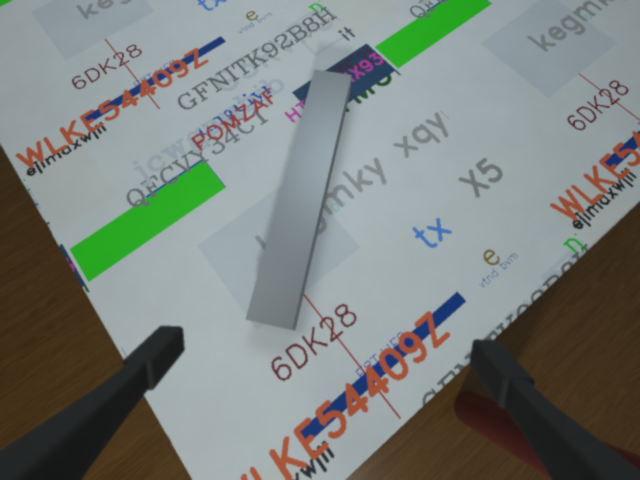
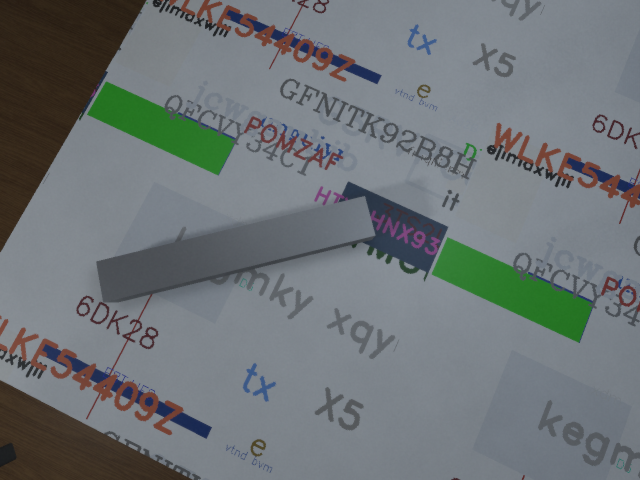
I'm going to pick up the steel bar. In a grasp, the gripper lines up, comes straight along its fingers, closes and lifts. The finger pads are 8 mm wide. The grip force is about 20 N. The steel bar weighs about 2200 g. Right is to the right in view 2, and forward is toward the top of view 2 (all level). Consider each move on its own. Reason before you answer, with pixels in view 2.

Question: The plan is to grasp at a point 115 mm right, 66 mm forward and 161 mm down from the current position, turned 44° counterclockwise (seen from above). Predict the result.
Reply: Open fingertips: (193, 240) and (291, 281)
Their height above the table: 6 mm
Way in: a finger hits the steel bar at (169, 253).
Answer: A finger hits the steel bar on the way in.

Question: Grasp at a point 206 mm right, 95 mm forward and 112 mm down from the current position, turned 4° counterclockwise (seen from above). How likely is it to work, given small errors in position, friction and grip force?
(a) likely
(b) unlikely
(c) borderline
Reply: Open fingertips: (311, 170) and (368, 276)
Their height above the table: 55 mm
Way in: clear.
Between the pads: nothing. They close 28 mm short of it.
Answer: b
